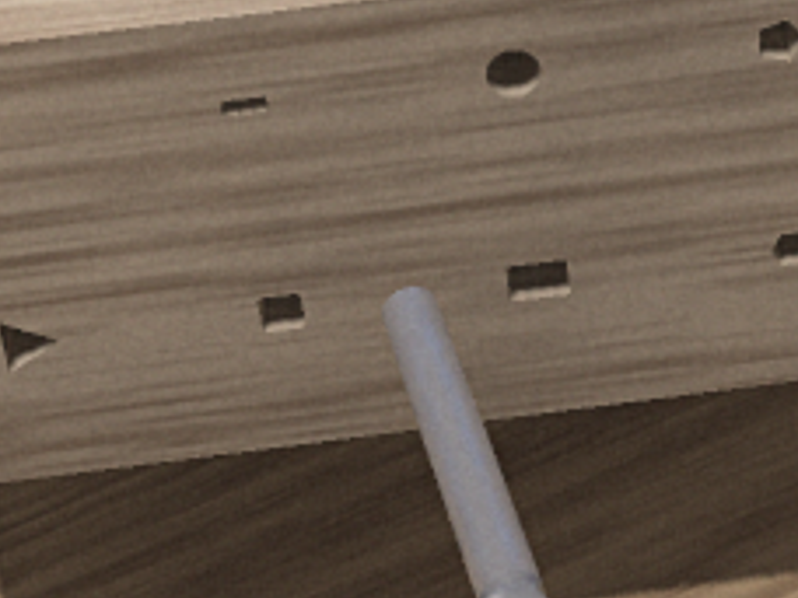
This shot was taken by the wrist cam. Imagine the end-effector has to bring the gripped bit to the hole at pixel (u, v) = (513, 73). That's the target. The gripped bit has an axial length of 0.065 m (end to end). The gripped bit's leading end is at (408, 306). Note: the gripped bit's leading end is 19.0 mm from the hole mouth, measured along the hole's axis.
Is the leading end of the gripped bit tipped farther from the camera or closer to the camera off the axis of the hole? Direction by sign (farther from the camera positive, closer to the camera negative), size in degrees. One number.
0
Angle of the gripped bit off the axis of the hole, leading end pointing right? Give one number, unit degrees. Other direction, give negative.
-11
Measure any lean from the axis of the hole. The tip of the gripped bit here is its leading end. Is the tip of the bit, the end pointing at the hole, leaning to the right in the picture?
No
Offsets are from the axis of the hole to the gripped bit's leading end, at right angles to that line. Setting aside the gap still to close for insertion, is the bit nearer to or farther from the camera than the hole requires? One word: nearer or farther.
farther
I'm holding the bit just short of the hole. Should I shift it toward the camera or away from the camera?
I should shift it toward the camera.
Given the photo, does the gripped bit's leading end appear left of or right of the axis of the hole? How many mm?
9 mm left
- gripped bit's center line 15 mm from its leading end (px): (458, 446)
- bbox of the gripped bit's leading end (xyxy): [380, 283, 436, 330]
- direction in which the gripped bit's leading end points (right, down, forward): [-0.29, -0.44, 0.85]
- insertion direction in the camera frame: [-0.10, -0.46, 0.88]
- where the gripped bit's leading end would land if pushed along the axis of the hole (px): (403, 152)
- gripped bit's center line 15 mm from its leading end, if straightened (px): (413, 452)
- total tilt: 11 degrees
